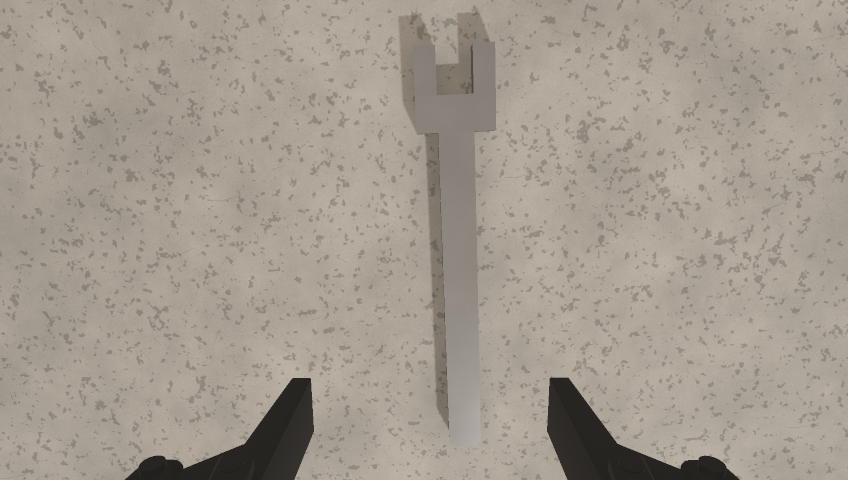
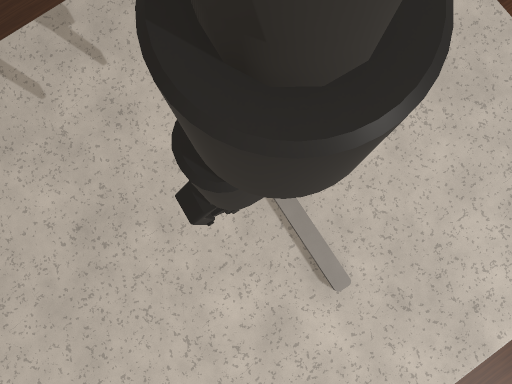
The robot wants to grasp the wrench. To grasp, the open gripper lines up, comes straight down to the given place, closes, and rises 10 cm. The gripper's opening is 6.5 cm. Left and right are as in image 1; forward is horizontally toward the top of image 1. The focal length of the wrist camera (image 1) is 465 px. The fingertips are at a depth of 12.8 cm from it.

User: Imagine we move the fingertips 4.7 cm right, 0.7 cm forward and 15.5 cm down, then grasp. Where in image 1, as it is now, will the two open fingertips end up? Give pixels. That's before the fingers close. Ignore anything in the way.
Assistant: (453, 253) and (562, 252)

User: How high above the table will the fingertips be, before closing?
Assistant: 0.1 cm

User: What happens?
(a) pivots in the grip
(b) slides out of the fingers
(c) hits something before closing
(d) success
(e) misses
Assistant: c

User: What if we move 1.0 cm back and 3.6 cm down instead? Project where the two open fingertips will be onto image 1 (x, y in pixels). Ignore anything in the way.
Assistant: (338, 375) and (521, 374)

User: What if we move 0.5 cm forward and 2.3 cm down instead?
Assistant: (329, 351) and (531, 351)
